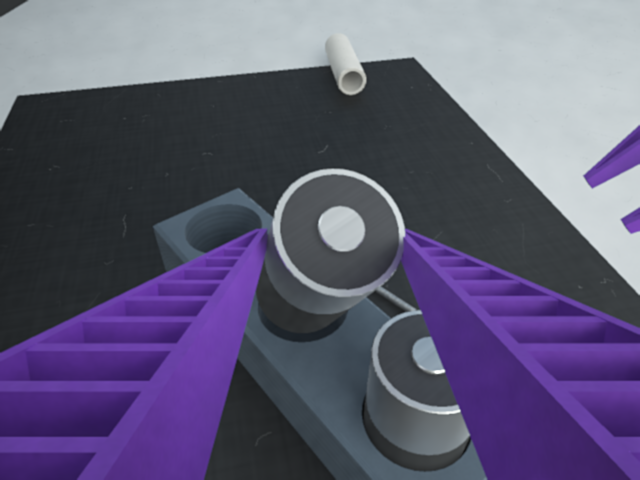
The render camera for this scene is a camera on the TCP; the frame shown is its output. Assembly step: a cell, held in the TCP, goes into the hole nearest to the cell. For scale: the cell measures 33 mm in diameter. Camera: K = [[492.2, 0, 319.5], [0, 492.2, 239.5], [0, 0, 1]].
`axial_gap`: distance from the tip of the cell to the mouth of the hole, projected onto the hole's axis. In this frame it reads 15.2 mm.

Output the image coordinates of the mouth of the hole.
(303, 305)

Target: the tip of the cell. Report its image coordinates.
(301, 286)

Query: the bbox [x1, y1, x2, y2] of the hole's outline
[257, 272, 348, 342]

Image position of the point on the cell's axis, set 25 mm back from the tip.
(314, 268)

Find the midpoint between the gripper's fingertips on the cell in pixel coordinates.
(331, 236)

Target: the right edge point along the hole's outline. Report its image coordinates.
(348, 303)

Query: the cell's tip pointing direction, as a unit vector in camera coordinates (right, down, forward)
[-0.19, 0.32, 0.93]

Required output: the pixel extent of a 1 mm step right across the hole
2.6

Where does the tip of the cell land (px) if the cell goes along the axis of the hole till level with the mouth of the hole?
(302, 314)

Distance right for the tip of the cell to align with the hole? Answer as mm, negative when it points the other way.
0.3

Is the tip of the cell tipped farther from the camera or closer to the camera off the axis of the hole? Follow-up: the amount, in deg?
29.5° farther

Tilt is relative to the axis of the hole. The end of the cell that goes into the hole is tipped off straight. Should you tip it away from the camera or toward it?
toward

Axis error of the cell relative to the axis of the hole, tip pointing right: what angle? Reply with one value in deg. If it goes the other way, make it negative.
-9.5

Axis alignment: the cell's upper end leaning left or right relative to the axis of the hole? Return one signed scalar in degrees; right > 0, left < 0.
9.5

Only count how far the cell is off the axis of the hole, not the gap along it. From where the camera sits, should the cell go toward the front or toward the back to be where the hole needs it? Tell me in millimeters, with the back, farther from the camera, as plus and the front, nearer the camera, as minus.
+4.4 mm

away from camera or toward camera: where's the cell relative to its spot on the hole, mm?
toward camera, 4.4 mm

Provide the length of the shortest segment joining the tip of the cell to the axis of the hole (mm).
4.4

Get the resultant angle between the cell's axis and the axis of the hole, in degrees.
30.9
